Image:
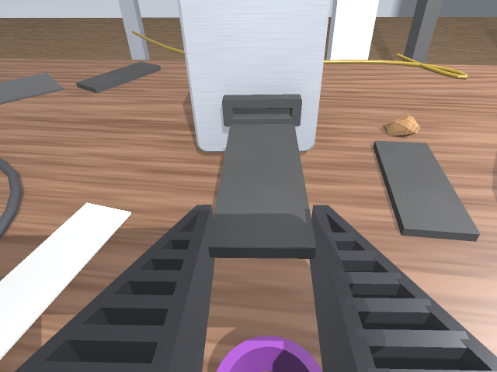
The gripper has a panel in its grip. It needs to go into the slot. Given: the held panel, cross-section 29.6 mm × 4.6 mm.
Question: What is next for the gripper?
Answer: It's lined up and straight, so guide it straight in.
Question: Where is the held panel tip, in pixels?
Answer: (262, 128)
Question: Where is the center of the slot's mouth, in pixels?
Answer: (261, 113)
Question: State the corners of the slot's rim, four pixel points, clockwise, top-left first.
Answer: (232, 109), (291, 108), (291, 117), (232, 118)
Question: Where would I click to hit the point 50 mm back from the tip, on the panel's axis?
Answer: (262, 195)
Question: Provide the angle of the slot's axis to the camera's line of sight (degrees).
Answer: 24.2 deg
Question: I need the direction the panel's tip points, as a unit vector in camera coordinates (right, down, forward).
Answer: [0.03, -0.60, 0.80]
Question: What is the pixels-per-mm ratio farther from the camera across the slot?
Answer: 1.8
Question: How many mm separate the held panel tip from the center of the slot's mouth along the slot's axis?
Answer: 17 mm
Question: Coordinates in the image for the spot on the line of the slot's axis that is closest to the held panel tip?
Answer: (261, 128)
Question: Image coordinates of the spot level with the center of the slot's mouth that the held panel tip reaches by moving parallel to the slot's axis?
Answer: (262, 113)
